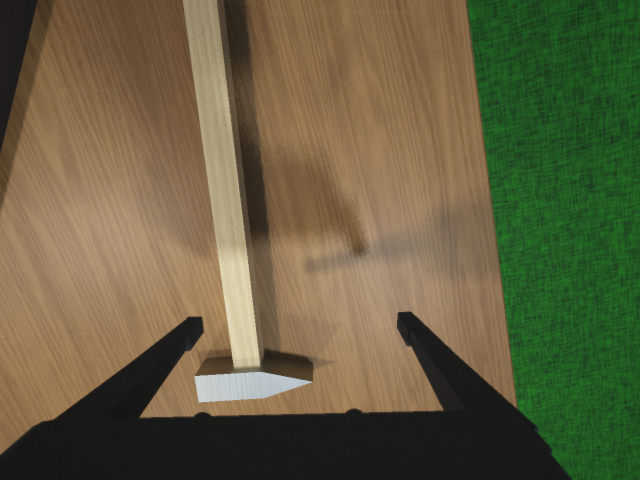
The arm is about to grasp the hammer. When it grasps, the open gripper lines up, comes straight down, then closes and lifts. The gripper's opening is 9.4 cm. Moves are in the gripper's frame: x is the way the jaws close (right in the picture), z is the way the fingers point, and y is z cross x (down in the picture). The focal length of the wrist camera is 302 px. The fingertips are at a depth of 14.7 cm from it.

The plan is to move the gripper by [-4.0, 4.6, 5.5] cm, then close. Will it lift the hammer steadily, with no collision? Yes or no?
Yes

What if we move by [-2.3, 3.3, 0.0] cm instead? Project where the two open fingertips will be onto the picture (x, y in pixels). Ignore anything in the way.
[164, 386] and [349, 382]
